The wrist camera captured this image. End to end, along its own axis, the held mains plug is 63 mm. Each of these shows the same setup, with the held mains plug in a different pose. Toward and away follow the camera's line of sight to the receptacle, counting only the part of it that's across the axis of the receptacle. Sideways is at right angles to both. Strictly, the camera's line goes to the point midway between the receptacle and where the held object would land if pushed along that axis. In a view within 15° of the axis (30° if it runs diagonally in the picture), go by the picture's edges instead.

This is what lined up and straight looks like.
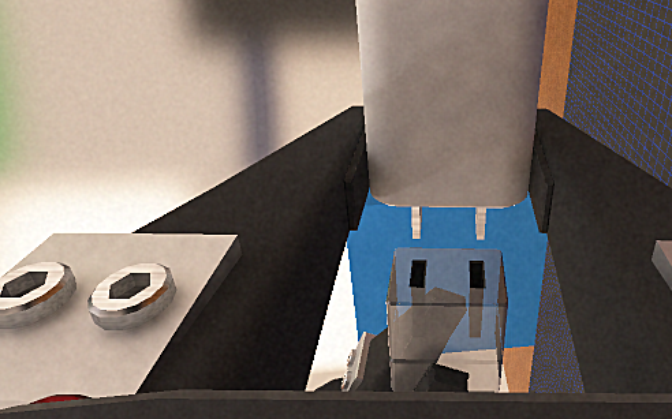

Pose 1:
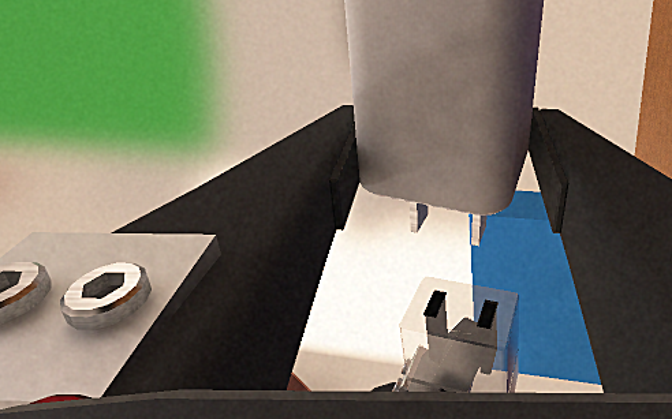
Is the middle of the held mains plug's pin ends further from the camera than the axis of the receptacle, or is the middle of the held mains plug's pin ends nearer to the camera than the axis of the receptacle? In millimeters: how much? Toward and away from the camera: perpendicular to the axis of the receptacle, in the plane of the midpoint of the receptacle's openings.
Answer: nearer, 2.7 mm
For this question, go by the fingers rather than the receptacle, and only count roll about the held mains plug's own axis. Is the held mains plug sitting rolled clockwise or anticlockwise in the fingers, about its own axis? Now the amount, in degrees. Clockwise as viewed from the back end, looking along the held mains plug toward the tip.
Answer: clockwise, 16.8 deg
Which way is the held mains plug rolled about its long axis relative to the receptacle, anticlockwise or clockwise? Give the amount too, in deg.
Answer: anticlockwise, 0.2 deg

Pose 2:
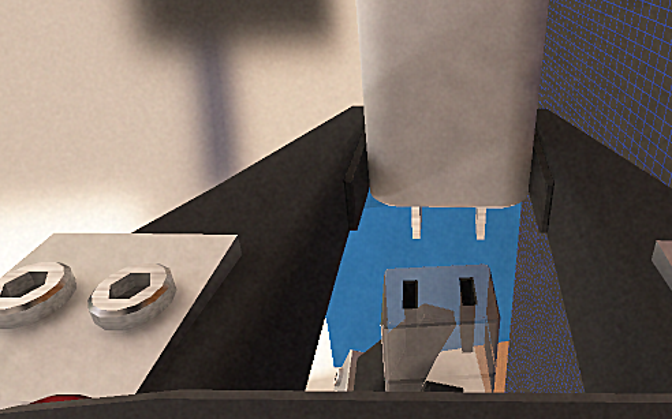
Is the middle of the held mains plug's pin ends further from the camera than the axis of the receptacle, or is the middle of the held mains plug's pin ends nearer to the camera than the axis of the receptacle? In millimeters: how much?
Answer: further, 0.4 mm
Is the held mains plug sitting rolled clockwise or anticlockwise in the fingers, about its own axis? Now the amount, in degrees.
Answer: 0.0 deg
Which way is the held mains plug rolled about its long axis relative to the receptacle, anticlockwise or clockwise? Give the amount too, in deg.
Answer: clockwise, 4.8 deg

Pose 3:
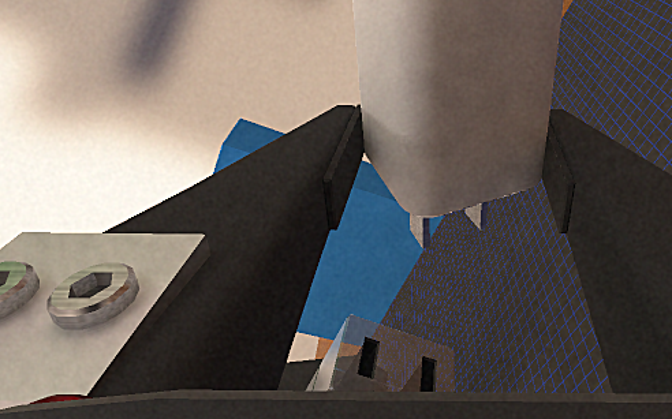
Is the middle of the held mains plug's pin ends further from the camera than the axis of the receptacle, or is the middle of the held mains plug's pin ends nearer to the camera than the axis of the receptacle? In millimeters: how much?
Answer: further, 13.7 mm
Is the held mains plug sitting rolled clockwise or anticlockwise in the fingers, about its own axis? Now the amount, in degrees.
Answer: anticlockwise, 27.4 deg
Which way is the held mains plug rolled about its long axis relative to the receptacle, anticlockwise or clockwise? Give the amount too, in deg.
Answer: anticlockwise, 27.4 deg
